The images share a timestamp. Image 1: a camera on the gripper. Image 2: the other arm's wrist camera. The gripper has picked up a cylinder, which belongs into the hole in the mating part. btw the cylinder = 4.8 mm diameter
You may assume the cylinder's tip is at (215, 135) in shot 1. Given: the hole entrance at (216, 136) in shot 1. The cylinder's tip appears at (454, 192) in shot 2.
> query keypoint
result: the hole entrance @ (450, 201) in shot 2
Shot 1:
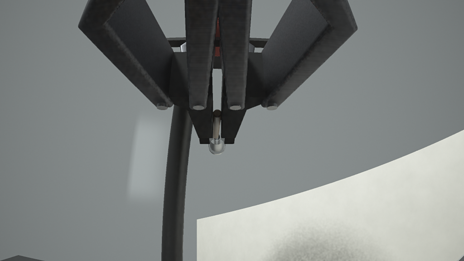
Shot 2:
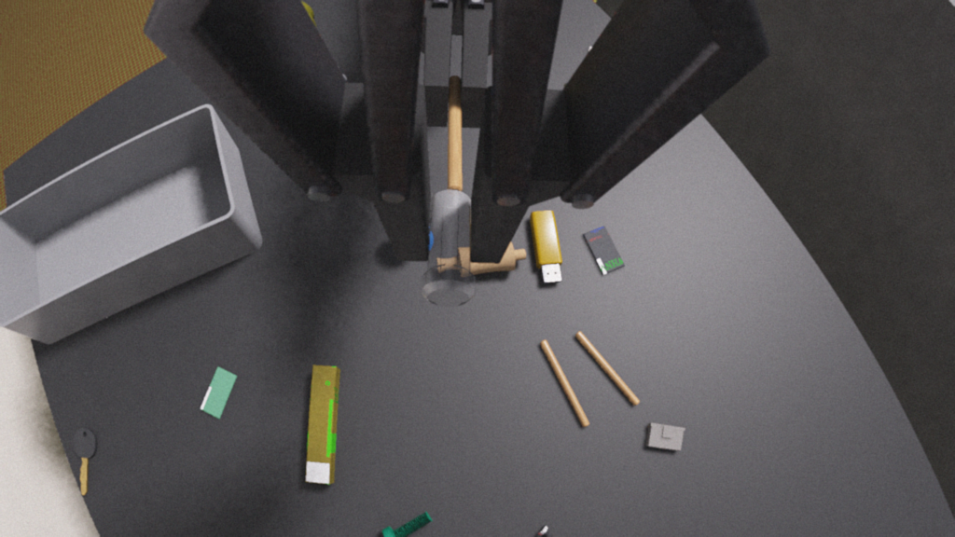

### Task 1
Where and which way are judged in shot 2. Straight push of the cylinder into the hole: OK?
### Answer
Not yet. Swing the cylinder's back end 5 degrees to the near side, pivoting on its leading end. Shift the cylinder 1.2 mm left. Then guide it straight in.
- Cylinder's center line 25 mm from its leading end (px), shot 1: (216, 128)
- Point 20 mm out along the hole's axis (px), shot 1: (216, 129)
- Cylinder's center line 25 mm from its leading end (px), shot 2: (454, 140)
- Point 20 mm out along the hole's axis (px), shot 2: (452, 155)
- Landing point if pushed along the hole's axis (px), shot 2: (454, 202)
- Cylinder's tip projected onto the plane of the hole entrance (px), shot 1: (215, 137)
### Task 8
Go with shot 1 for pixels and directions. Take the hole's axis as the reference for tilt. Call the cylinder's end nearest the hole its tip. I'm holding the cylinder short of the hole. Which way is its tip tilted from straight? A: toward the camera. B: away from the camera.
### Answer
B
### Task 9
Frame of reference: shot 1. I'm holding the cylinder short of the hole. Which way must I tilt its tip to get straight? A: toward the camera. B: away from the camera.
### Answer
A
